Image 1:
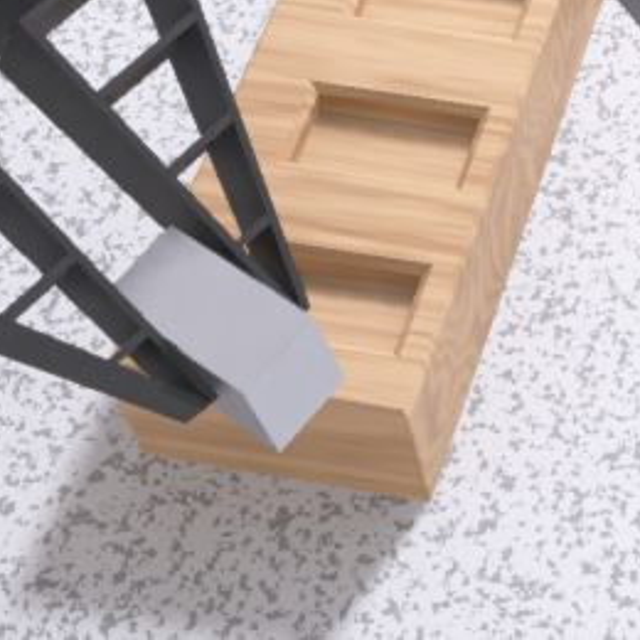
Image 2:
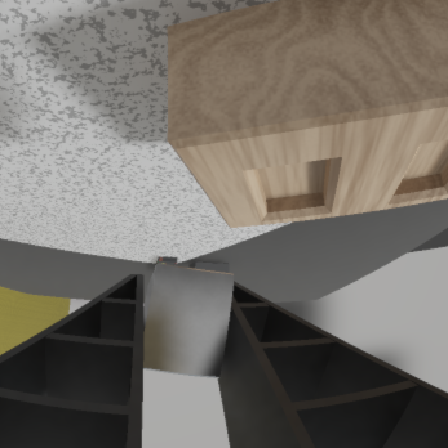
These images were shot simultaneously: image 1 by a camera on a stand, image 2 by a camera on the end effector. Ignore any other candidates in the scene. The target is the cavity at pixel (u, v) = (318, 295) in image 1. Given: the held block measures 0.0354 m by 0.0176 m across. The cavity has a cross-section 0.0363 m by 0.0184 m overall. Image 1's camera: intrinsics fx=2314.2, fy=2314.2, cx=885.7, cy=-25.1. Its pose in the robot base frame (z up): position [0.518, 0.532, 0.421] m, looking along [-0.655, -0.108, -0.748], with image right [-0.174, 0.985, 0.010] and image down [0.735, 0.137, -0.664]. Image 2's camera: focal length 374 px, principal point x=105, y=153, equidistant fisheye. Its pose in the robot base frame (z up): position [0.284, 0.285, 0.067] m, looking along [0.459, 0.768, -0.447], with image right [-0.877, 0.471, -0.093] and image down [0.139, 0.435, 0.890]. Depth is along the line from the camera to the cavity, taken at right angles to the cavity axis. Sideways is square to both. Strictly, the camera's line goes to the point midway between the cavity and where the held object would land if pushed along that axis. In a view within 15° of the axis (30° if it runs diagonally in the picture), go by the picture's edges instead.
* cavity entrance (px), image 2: x=295, y=195
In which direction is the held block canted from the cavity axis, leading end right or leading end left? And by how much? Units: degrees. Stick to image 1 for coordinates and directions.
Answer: right, 6°
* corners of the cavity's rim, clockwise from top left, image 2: x=252, y=173, x=333, y=161, x=325, y=212, x=267, y=219
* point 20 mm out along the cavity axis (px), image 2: x=300, y=271
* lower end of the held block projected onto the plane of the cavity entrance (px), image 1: x=265, y=425
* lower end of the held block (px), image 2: x=184, y=280
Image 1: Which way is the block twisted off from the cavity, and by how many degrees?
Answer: Clockwise, 25°
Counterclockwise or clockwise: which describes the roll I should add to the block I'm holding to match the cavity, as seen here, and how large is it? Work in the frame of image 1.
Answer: Counterclockwise, 25°.
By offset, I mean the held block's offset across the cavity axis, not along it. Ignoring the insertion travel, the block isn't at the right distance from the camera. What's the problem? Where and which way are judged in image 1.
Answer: It's too close to the camera.
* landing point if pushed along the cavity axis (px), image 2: x=186, y=207
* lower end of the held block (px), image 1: x=244, y=368
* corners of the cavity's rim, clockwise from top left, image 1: x=248, y=243, x=420, y=270, x=392, y=348, x=215, y=319
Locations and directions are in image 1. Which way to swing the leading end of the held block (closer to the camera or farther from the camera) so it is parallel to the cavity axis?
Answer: closer
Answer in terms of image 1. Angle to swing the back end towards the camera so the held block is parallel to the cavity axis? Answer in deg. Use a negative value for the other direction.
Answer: -2
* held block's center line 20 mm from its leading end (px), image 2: x=172, y=354
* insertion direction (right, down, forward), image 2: [0.09, -0.89, 0.45]
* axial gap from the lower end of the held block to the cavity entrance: 20.4 mm
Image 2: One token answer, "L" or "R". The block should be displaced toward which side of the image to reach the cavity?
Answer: R
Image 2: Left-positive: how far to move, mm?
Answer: -29.9 mm
